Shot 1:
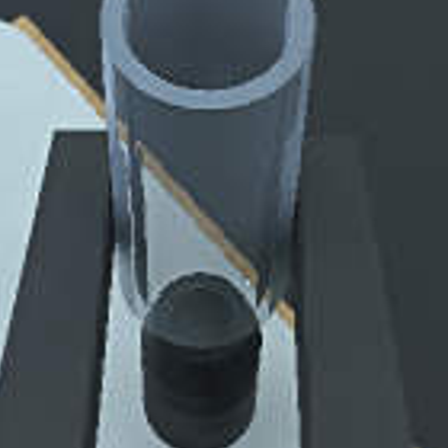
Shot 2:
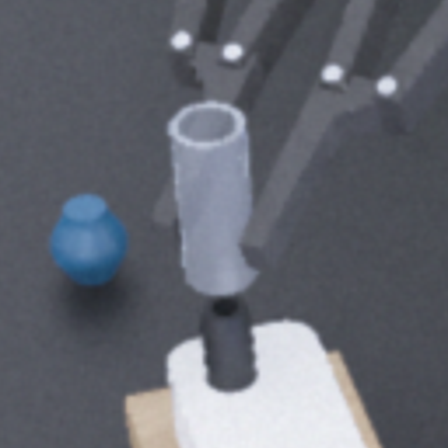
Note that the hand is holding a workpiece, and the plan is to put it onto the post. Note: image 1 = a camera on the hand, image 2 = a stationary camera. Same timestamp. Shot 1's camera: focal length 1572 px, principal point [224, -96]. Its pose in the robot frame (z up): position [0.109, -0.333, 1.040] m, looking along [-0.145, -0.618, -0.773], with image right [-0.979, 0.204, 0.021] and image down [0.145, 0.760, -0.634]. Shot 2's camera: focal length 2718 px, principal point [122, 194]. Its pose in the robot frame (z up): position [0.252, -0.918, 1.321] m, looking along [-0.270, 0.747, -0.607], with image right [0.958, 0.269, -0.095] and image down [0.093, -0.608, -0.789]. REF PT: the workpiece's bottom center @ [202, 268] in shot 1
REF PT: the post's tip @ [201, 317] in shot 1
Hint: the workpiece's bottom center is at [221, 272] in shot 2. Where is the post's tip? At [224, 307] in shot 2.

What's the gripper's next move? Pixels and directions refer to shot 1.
It's lined up and straight, so slide it straight on.

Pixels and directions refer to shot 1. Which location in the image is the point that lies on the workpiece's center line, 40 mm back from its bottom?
[206, 63]

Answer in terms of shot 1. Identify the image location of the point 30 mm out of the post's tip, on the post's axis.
[204, 187]

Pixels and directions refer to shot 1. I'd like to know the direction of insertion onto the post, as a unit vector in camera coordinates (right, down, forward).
[-0.02, 0.63, 0.77]

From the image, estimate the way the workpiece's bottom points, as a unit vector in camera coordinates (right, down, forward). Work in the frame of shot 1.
[-0.02, 0.63, 0.77]

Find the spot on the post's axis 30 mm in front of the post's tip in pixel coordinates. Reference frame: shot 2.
[216, 216]

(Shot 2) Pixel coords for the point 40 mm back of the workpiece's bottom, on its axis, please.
[209, 147]

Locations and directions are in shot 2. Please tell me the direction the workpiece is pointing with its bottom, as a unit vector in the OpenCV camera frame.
[0.09, 0.79, 0.61]

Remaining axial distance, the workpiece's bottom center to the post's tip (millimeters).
11.8 mm

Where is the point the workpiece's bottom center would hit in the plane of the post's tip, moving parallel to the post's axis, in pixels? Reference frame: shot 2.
[224, 307]

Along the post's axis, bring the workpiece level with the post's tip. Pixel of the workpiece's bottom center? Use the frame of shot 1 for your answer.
[201, 316]
